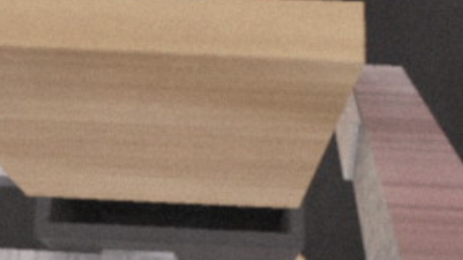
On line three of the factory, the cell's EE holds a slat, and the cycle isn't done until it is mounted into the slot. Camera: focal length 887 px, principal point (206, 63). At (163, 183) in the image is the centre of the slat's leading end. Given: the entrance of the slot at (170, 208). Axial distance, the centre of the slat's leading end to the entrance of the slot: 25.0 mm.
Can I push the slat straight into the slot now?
Yes. It's lined up and straight, so push it straight in.
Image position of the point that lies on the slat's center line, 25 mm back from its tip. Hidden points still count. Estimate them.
(154, 147)
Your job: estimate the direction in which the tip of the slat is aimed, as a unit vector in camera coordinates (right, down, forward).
[0.01, 0.35, 0.94]
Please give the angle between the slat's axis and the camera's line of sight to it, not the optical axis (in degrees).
13
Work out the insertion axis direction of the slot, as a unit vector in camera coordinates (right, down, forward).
[0.01, 0.34, 0.94]
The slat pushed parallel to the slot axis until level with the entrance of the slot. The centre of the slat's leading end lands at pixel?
(170, 210)
